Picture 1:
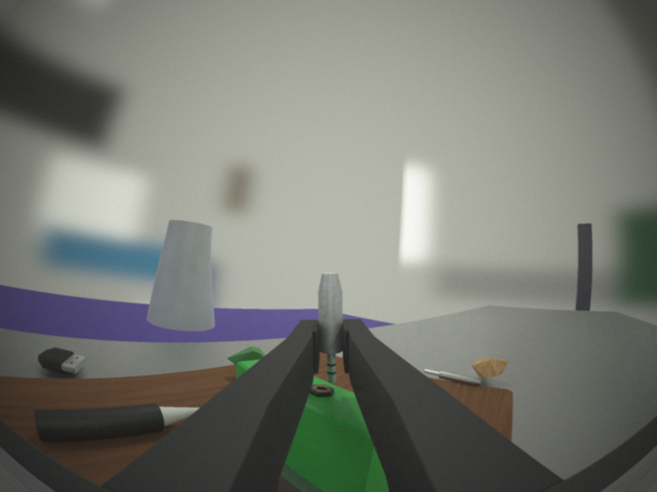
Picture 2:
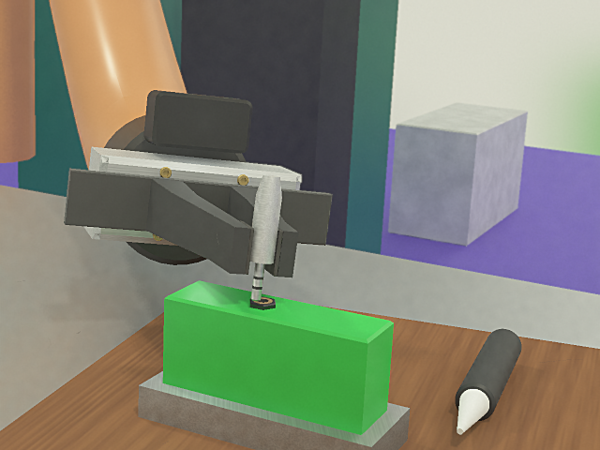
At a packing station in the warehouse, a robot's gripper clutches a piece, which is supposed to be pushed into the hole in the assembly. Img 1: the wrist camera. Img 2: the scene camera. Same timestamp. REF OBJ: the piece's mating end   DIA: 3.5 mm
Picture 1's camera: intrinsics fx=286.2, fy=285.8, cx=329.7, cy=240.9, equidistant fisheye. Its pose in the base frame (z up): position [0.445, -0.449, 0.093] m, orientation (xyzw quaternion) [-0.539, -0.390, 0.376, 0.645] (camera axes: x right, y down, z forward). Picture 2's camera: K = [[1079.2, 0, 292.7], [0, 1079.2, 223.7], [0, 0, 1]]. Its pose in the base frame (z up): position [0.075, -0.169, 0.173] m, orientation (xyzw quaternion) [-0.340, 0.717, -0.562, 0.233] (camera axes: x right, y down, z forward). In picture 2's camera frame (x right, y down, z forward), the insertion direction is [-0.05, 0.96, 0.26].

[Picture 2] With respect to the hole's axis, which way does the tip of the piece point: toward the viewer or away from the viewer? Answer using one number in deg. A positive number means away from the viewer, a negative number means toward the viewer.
-7
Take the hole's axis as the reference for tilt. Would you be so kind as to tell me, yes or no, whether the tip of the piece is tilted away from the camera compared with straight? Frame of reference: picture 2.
No
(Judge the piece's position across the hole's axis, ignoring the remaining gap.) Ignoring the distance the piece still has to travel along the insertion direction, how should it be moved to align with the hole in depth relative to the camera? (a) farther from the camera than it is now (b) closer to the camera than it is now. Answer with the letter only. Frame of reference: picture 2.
a
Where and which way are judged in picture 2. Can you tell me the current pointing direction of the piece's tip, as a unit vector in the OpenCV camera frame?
[-0.13, 0.98, 0.14]
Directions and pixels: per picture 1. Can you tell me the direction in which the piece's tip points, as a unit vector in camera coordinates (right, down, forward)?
[0.02, 1.00, -0.03]
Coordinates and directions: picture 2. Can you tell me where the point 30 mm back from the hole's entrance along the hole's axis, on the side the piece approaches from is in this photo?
[266, 218]
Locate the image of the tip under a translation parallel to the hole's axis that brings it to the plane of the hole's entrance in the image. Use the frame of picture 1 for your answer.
[331, 385]
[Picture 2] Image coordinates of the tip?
[255, 300]
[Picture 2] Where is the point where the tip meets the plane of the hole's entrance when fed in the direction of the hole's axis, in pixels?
[255, 304]
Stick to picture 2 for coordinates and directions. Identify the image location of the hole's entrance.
[262, 300]
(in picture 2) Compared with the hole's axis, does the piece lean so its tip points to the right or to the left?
Left
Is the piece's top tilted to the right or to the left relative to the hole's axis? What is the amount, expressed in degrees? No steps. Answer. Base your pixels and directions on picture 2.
Right, 5 degrees
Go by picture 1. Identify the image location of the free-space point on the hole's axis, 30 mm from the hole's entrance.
[329, 313]
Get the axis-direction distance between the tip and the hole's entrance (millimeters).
1.6 mm
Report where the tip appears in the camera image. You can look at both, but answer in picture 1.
[331, 382]
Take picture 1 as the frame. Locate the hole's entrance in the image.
[321, 388]
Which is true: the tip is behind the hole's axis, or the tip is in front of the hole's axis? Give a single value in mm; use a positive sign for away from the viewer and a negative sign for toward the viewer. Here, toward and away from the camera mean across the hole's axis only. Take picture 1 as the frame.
3.8
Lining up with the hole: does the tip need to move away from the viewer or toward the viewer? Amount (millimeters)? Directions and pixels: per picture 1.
Toward, 3.8 mm
